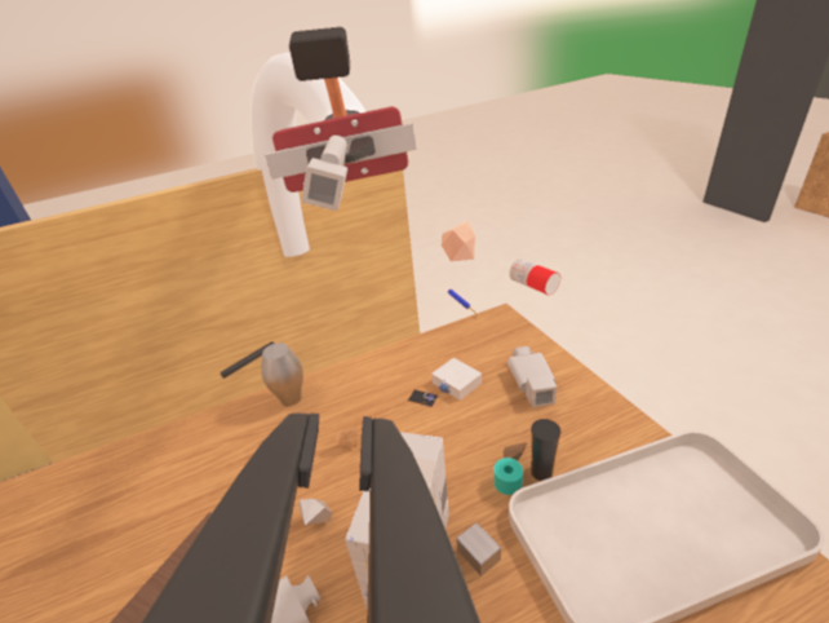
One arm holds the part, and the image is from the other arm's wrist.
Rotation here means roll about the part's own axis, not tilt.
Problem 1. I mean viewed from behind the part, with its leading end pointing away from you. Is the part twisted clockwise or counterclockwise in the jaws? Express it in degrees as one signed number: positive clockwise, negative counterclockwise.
-25

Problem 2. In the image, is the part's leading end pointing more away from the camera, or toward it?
toward

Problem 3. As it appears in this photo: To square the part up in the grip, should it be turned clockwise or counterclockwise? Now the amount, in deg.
25° counterclockwise

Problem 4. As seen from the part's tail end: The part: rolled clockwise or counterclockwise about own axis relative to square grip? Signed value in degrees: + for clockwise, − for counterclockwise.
-25

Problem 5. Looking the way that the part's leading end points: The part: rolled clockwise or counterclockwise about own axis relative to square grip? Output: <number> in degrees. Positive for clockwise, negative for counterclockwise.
-25
